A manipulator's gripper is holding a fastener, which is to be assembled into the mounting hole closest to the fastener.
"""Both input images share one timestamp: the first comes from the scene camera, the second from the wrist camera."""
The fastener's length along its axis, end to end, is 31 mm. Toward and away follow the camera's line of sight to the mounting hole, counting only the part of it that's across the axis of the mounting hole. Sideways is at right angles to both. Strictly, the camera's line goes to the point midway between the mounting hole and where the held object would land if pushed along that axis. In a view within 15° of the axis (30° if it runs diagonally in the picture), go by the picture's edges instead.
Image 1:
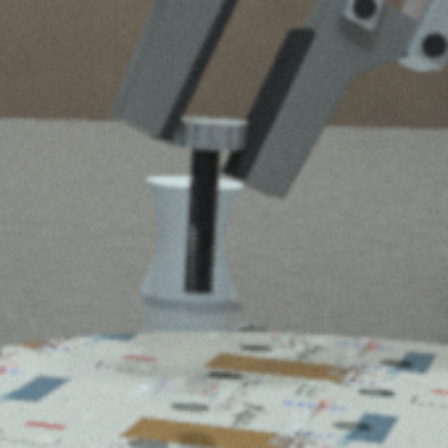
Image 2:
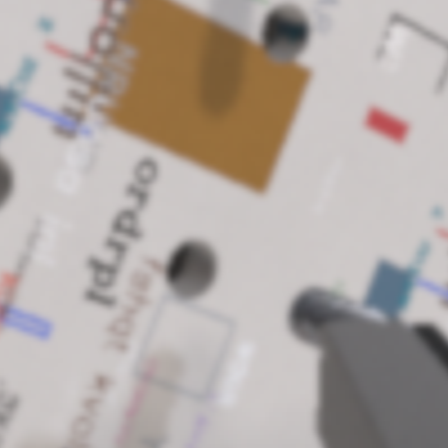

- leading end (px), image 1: (197, 293)
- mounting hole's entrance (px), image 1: (190, 407)
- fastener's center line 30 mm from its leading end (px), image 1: (207, 128)
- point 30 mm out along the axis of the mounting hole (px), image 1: (200, 244)
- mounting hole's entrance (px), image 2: (191, 269)
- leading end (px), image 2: (308, 313)
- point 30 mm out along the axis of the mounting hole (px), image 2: (365, 343)
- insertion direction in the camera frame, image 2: [-0.42, -0.09, 0.90]
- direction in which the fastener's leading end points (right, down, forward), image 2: [-0.42, -0.09, 0.90]
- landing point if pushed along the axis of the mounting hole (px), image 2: (191, 264)
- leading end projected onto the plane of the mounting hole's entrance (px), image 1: (190, 408)

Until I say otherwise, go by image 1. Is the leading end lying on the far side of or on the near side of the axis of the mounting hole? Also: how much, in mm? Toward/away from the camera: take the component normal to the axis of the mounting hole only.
near side, 0.6 mm

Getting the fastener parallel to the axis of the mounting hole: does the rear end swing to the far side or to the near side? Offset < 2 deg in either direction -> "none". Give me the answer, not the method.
none

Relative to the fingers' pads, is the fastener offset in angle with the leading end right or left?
right

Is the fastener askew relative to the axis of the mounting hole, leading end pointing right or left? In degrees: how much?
0 deg

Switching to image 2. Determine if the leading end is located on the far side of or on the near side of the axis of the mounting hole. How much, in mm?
near side, 0.3 mm

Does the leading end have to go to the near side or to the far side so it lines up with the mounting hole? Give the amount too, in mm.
far side, 0.3 mm
